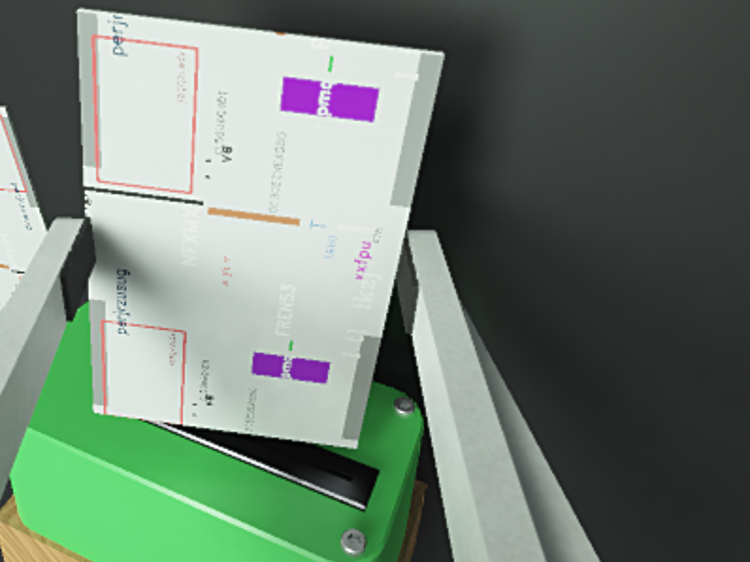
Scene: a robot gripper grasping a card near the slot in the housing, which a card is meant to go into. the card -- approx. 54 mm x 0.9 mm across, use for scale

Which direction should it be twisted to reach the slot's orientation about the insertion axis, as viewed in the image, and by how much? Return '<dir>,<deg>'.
clockwise,19.2
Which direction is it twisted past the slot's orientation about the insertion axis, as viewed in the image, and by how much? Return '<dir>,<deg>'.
counterclockwise,19.2
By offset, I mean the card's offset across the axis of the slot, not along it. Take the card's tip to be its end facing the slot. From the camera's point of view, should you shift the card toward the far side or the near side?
The far side
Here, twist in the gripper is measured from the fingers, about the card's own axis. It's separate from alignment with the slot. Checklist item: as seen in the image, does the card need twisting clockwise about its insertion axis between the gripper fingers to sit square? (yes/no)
No
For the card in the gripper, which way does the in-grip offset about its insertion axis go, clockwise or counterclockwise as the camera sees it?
clockwise
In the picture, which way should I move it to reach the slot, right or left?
right
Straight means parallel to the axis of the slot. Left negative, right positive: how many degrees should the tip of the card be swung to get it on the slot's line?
3.9°
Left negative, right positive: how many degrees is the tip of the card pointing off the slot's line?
-3.9°
